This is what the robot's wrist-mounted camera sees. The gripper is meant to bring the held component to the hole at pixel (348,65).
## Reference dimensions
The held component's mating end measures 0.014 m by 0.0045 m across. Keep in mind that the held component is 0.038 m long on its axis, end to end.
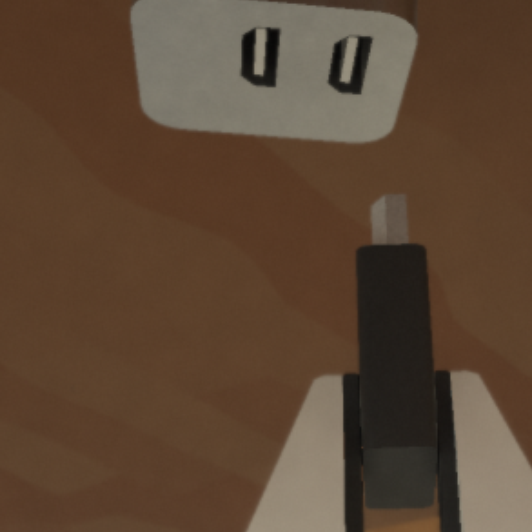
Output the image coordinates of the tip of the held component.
[388, 227]
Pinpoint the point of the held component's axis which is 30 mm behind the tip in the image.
[397, 420]
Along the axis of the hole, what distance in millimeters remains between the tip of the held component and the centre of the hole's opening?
25.2 mm
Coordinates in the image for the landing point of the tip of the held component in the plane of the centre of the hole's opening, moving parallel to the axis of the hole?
[390, 63]
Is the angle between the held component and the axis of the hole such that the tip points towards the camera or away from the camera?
Away
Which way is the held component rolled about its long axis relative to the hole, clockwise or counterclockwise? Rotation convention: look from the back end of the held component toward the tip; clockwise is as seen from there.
Counterclockwise
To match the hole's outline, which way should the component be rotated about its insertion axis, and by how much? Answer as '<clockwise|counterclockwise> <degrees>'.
clockwise 8
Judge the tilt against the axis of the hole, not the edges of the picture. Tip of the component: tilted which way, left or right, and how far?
2° to the left
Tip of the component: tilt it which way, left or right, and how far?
2° to the right
